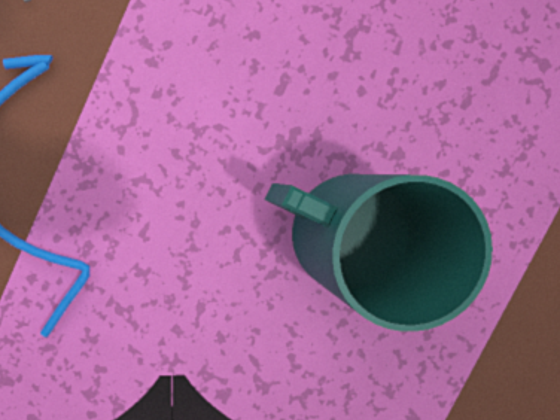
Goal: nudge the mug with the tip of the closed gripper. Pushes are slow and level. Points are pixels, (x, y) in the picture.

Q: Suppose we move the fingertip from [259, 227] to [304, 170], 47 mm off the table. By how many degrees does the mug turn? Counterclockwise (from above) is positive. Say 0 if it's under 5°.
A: -30
